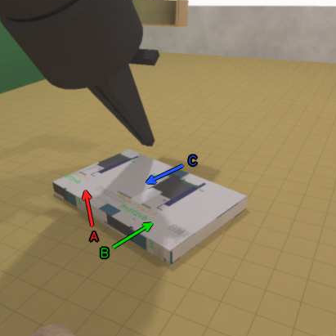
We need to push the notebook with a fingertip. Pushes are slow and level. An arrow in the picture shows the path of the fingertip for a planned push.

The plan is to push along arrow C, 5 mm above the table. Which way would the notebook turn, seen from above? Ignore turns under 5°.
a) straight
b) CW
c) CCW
c
